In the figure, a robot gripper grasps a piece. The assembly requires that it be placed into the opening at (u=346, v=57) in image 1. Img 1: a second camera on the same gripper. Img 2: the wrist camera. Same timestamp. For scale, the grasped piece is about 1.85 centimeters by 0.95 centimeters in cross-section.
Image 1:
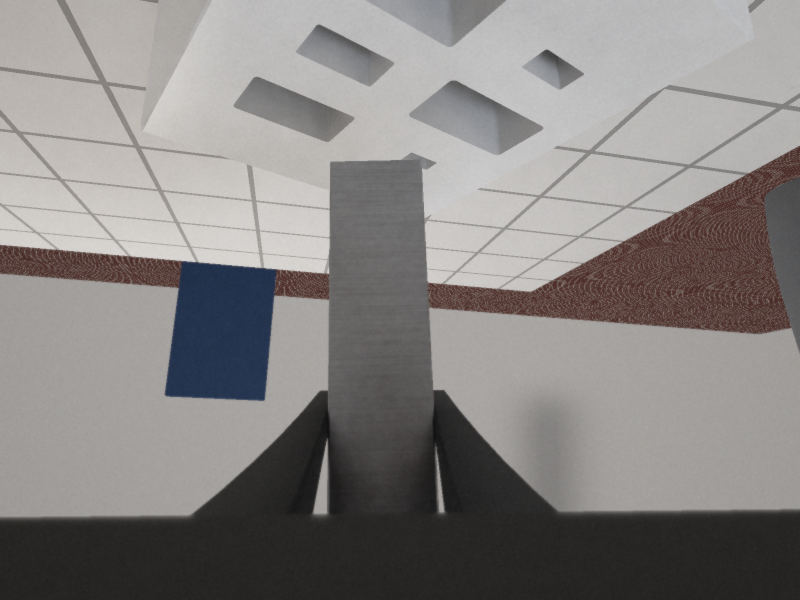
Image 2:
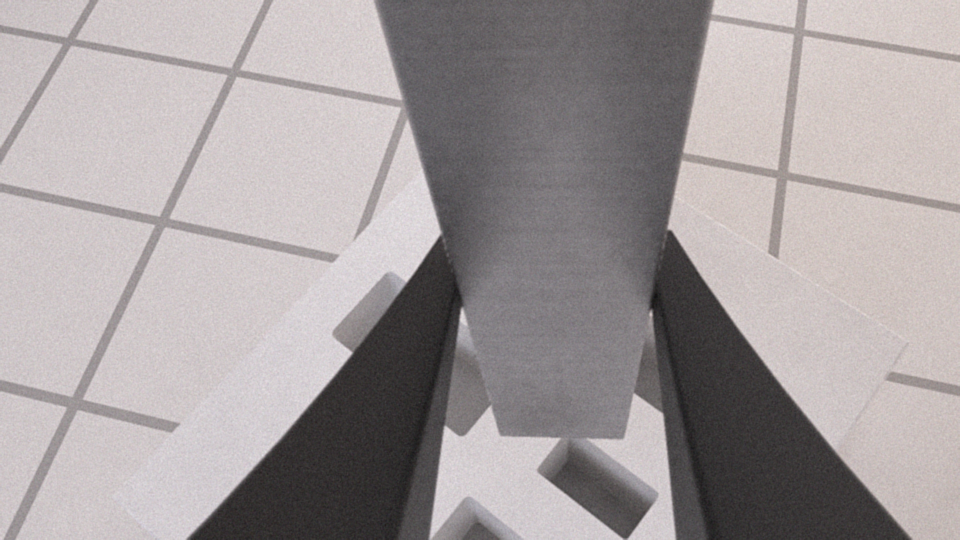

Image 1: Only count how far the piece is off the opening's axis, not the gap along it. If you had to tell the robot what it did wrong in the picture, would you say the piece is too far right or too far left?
I'd say it's too far right.

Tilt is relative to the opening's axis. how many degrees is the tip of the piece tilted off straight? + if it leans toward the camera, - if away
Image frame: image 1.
-2°

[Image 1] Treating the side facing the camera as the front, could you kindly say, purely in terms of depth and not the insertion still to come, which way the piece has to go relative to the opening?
Toward the front

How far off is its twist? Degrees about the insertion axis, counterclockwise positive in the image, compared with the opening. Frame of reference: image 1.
+36

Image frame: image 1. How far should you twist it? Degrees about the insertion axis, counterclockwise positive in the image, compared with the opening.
-36

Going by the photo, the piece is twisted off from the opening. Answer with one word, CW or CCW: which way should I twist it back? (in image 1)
CW
